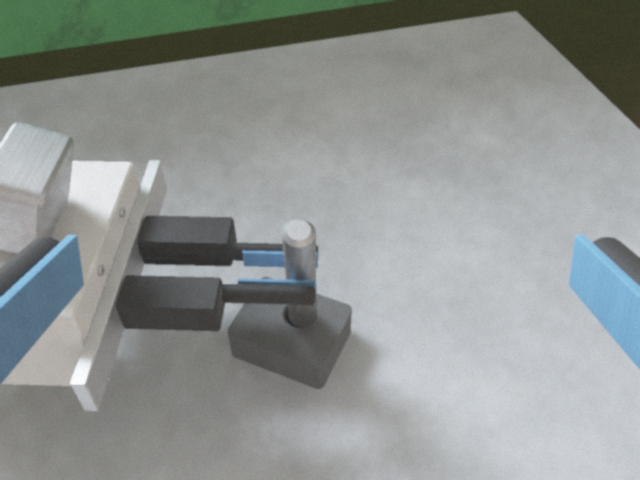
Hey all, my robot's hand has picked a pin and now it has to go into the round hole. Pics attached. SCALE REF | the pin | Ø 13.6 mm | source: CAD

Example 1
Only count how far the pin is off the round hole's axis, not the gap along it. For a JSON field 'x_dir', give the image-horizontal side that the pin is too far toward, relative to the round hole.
right

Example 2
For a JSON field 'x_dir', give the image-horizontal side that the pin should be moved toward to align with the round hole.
left

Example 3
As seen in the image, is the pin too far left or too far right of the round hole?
Too far right

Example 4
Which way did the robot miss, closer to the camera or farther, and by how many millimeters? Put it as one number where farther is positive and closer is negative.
-2.6 mm

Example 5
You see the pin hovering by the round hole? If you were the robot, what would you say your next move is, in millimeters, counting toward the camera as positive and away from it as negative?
-2.6 mm

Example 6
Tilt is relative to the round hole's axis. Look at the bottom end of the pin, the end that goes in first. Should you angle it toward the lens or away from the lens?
toward
